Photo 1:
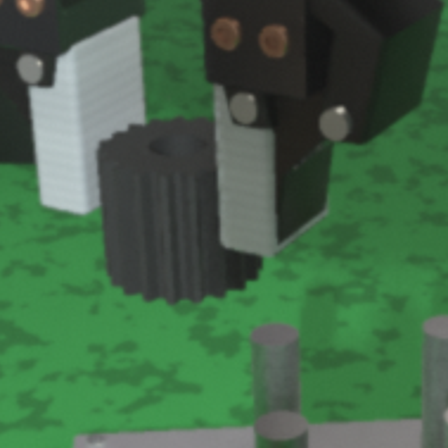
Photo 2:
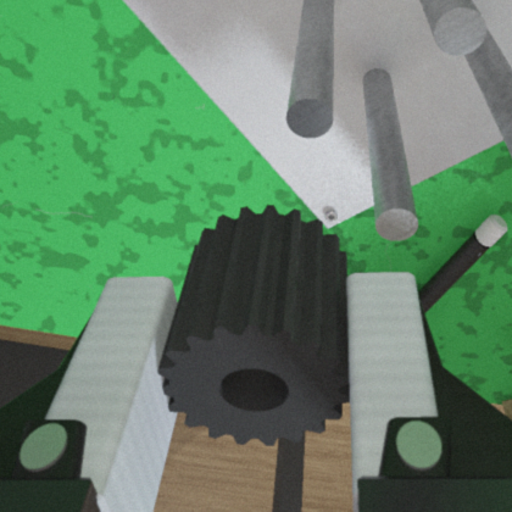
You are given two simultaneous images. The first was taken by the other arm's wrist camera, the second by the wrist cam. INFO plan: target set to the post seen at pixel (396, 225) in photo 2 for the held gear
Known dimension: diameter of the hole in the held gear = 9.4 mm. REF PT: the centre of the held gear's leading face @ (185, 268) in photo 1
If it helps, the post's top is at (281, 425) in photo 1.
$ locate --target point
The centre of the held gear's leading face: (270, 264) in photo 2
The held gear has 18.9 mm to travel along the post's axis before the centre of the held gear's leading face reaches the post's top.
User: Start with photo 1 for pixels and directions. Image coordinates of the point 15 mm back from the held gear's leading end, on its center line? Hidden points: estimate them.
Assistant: (180, 185)

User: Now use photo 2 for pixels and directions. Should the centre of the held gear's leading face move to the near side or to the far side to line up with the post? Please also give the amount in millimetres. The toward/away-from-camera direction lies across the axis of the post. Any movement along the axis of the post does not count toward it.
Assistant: 8.9 mm to the far side

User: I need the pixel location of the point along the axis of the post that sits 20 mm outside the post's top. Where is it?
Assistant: (407, 306)

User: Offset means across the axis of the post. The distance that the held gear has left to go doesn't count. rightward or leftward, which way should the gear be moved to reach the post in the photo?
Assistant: rightward

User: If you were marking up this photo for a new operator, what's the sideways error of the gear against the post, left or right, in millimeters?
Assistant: Left, 23.6 mm

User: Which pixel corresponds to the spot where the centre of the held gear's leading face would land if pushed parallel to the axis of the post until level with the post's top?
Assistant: (280, 191)

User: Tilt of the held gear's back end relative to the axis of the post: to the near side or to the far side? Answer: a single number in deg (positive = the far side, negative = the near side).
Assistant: 0

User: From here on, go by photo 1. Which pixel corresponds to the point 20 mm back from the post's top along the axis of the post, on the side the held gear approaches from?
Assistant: (277, 315)

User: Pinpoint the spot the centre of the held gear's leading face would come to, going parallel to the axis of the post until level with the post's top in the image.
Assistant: (191, 367)

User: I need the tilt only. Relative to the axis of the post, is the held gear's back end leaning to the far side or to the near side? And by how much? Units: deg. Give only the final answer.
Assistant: 0 degrees

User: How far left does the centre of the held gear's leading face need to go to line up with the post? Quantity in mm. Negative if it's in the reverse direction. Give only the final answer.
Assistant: -14.5

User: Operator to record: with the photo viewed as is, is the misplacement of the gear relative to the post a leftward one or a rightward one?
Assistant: Leftward
